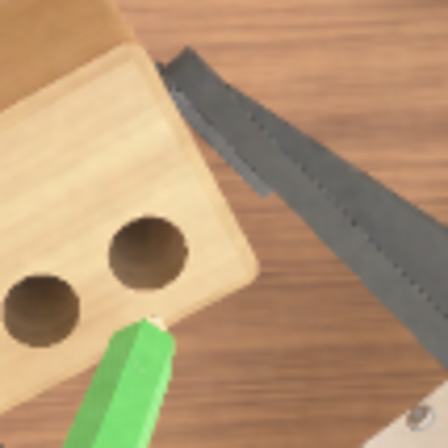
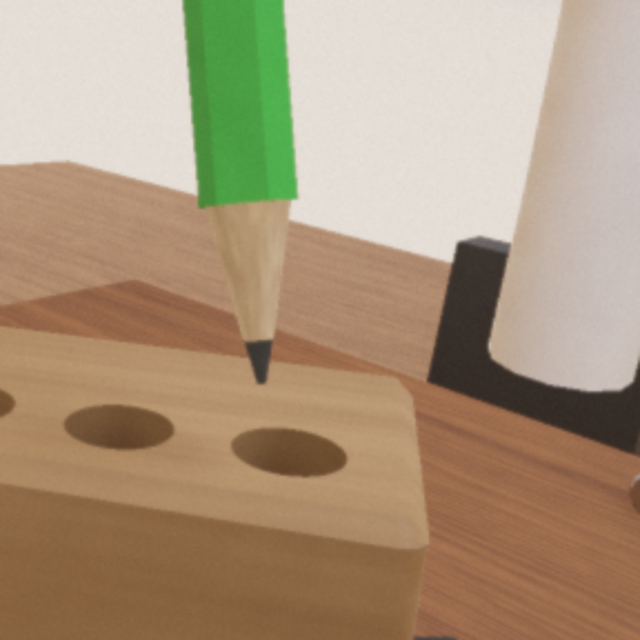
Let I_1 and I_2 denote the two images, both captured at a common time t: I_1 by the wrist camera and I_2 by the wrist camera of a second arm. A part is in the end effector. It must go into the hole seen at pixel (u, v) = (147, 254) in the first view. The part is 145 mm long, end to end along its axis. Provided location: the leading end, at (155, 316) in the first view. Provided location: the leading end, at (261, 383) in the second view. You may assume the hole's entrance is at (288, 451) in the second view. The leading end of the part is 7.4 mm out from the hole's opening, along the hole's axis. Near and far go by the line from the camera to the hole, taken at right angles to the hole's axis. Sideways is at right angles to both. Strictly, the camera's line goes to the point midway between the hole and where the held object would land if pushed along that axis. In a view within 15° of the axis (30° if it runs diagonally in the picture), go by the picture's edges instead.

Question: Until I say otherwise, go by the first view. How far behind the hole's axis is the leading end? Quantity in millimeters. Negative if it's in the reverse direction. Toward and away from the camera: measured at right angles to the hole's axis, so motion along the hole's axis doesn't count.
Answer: 5
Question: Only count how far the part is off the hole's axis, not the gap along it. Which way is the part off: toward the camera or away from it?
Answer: Away from the camera, 5 mm.
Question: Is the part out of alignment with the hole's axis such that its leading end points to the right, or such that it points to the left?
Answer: Right
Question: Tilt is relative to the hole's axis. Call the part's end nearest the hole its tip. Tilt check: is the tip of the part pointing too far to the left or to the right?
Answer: right
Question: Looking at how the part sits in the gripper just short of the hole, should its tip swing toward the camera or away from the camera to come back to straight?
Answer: Its tip should swing 10.2° toward the camera.
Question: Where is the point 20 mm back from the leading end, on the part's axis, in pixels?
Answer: (136, 367)
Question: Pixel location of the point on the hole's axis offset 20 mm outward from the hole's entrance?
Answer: (174, 312)
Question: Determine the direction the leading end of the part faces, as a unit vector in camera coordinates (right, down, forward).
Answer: [0.26, -0.29, 0.92]
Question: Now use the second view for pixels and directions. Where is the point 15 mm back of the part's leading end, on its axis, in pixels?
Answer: (246, 191)
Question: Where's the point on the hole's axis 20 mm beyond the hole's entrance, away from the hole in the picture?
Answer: (314, 217)
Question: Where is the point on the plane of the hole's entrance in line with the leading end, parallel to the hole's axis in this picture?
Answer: (253, 469)
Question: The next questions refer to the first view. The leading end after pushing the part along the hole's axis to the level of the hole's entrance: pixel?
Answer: (146, 294)
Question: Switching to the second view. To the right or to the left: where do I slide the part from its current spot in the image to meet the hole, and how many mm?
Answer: To the right, 3 mm
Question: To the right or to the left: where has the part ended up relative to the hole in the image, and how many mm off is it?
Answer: To the left, 3 mm
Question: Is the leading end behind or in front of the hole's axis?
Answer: In front
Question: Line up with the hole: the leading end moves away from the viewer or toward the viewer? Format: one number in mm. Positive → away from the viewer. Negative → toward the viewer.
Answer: 5
